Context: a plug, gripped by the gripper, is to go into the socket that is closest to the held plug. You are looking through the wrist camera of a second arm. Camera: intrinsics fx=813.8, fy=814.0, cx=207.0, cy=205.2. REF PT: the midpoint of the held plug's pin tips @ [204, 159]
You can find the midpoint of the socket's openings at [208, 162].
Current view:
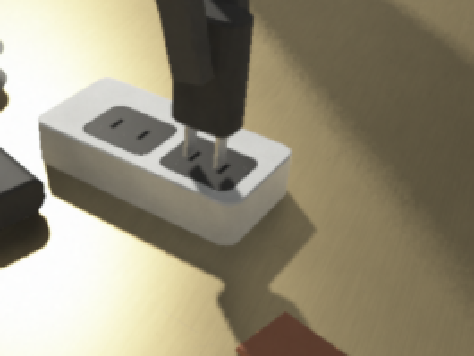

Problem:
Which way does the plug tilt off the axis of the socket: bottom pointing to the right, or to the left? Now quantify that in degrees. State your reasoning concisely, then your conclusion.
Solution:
Bottom at [204, 159]
50 mm back along its center line: [213, 29]
If it were straight, that would be at [211, 32]
The difference has a component of 1.3 px to the right
At about 3.1 px/mm, that's 1.3 / 3.1 = 0.4 mm
Its top leans asin(0.4 / 50) = 0° that way
=> 0°

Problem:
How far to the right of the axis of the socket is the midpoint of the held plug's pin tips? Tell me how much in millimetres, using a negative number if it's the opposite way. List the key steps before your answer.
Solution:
Bottom at [204, 159], socket at [208, 162]
Gap along the axis ≈ 3.4 mm
Pushed straight in, it lands at [204, 167]
Its miss has a component of 4.4 px to the left
Scale that way ≈ 2.75 px/mm
Offset = 4.4 / 2.75 = 1.6 mm
=> -1.6

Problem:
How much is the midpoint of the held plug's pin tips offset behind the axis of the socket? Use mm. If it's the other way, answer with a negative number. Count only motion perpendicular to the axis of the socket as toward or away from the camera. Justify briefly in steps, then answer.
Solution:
Bottom at [204, 159], socket at [208, 162]
Gap along the axis ≈ 3.4 mm
Pushed straight in, it lands at [204, 167]
Its miss has a component of 5.0 px toward the viewer
Scale that way ≈ 1.59 px/mm
Offset = 5.0 / 1.59 = 3.1 mm
=> -3.1
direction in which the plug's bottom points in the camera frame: [-0.06, 0.81, 0.59]
